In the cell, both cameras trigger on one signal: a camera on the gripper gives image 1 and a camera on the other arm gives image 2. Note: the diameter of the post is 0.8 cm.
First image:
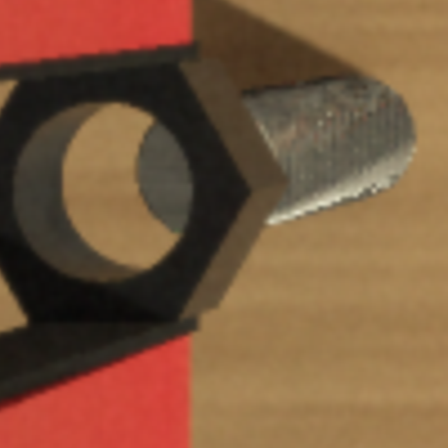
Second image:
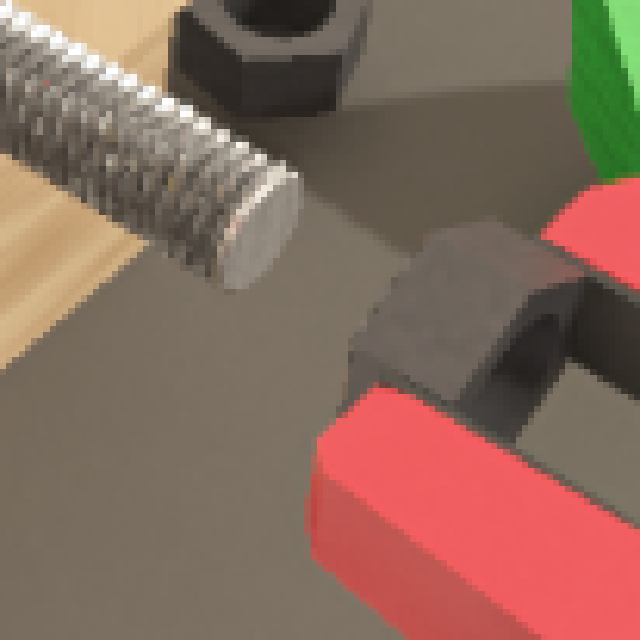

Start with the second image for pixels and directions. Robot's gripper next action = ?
It's lined up and straight, so guide it straight on.
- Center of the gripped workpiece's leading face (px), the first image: [147, 181]
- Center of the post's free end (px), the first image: [205, 168]
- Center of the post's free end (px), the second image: [262, 234]
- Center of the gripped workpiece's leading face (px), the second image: [410, 322]
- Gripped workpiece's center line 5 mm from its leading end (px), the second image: [484, 367]
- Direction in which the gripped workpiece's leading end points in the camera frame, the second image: [-0.77, -0.50, 0.40]
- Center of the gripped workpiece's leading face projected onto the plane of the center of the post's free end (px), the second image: [262, 232]
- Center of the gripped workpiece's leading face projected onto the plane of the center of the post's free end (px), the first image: [210, 168]
